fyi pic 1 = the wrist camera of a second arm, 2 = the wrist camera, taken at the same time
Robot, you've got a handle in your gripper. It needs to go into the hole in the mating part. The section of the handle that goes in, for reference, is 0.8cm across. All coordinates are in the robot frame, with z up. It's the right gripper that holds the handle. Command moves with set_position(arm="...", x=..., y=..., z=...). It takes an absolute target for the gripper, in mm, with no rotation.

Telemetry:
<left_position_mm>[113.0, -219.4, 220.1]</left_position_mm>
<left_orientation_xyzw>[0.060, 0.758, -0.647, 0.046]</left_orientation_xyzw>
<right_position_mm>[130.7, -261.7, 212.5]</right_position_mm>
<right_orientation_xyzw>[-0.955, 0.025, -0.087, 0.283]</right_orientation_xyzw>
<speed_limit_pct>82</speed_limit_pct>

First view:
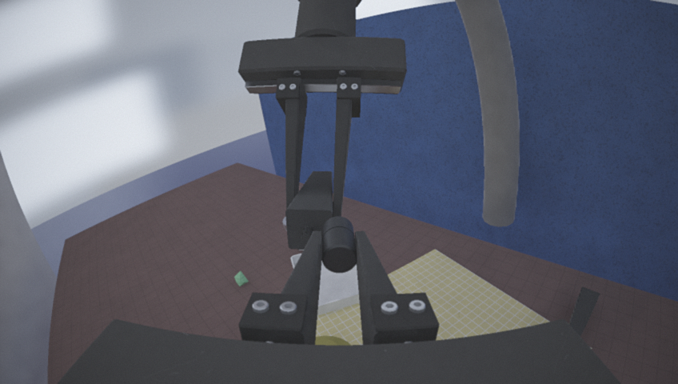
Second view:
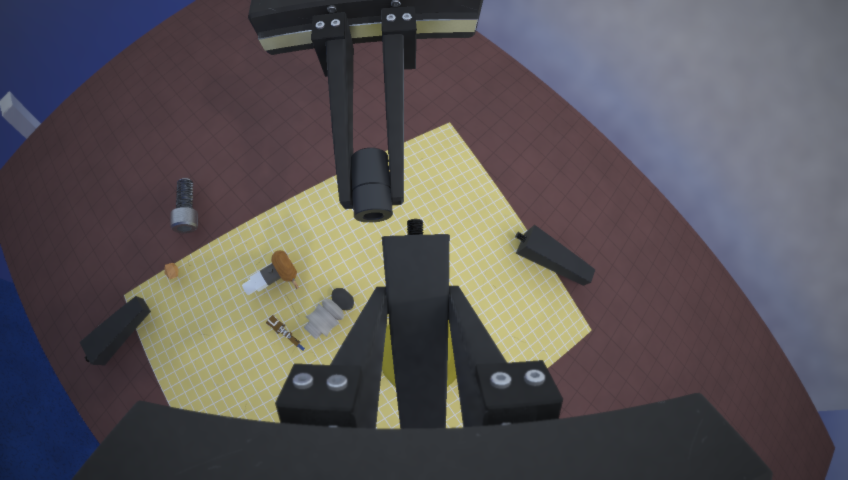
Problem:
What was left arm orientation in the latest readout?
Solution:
[0.060, 0.758, -0.647, 0.046]
